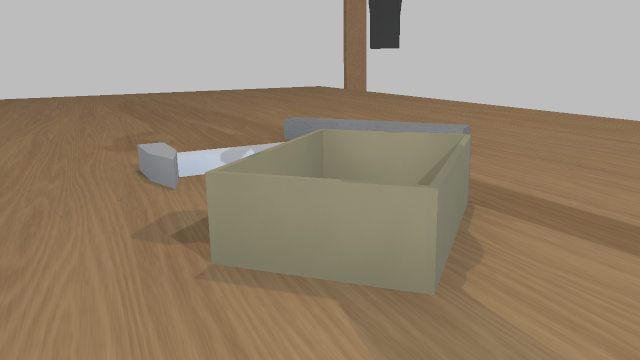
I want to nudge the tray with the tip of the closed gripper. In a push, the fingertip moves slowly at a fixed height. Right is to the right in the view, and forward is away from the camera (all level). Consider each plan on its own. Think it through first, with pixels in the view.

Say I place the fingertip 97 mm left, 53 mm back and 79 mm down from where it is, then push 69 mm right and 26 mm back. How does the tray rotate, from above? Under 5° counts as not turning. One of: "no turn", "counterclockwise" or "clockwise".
Center of mass: (361, 200)
Path: (226, 190) to (348, 201)
Looking along the push, its line passes 32 mm right of the center of mass.
Pushing on the right turns it counterclockwise.
Answer: counterclockwise

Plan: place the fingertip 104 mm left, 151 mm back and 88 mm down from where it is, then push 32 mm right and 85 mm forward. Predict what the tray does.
Center of mass: (361, 200)
Path: (168, 275) to (269, 211)
Looking along the push, its line passes 43 mm left of the center of mass.
Pushing on the left turns it clockwise.
Answer: It slides, and turns clockwise by about 20° (seen from above).

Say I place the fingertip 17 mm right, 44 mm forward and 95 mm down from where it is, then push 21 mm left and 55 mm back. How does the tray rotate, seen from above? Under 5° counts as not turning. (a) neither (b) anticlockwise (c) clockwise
Center of mass: (361, 200)
Path: (399, 176) to (380, 195)
Looking along the push, its line passes 1 mm left of the center of mass.
That leaves almost no lever to turn it.
Answer: a
